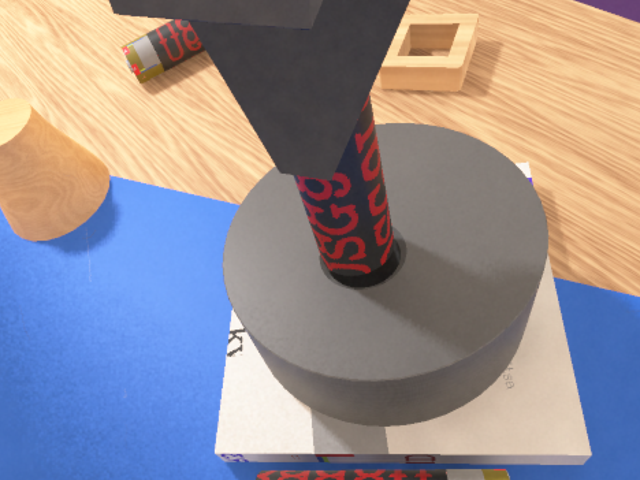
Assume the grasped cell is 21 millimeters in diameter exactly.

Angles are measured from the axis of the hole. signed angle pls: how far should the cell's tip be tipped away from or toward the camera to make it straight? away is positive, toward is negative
+5°
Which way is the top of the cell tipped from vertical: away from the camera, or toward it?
away
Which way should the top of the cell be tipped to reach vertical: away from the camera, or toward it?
toward
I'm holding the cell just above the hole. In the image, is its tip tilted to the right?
Yes
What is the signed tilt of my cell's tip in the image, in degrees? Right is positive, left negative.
2°
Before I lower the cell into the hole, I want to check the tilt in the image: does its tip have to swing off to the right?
No
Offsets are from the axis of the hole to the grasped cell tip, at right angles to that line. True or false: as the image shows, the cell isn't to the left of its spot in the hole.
False
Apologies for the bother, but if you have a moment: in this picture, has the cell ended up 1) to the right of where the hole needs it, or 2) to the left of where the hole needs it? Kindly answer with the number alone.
2
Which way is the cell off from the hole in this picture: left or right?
left
